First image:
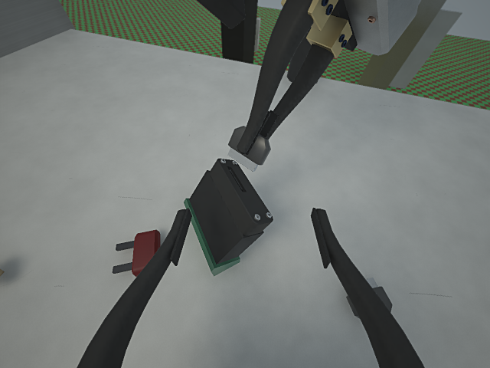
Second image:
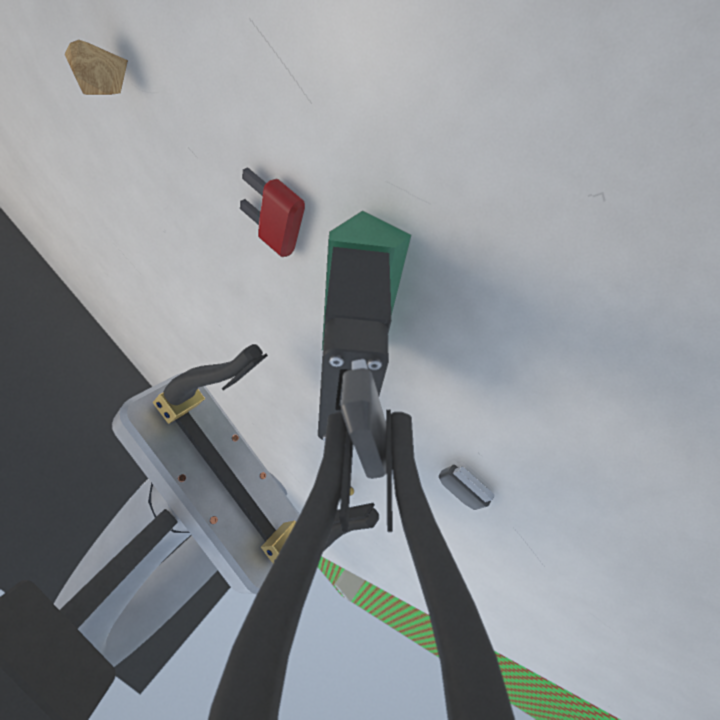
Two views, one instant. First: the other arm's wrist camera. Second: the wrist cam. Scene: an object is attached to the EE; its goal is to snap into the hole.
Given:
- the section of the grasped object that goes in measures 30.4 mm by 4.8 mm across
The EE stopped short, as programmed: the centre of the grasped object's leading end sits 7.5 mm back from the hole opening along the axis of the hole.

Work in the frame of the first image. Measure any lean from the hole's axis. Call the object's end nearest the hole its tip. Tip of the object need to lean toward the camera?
No

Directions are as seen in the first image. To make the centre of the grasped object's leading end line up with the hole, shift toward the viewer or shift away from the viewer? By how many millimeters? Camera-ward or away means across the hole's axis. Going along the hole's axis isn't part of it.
Toward, 15.1 mm

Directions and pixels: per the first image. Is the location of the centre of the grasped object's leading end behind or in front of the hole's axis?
Behind

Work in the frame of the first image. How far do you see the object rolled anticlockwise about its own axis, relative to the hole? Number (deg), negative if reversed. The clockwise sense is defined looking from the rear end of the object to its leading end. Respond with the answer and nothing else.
20.4

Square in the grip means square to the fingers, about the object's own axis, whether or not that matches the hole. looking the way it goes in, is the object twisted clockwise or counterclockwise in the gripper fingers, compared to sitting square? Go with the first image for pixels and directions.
counterclockwise

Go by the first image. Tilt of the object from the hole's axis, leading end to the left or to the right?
Right

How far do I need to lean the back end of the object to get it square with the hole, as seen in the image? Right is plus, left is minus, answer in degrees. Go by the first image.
9.7°
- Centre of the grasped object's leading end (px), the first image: (241, 162)
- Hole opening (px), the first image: (236, 178)
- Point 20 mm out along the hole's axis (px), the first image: (248, 162)
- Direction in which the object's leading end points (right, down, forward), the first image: [-0.42, 0.81, 0.40]
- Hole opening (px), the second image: (343, 391)
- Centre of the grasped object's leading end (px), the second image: (367, 390)
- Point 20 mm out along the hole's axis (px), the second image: (340, 434)
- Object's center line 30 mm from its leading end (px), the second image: (368, 454)
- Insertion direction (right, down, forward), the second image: [0.03, -0.78, 0.63]
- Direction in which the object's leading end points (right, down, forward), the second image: [0.01, -0.63, 0.78]
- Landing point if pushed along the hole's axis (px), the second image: (367, 374)
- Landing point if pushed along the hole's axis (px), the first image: (236, 168)
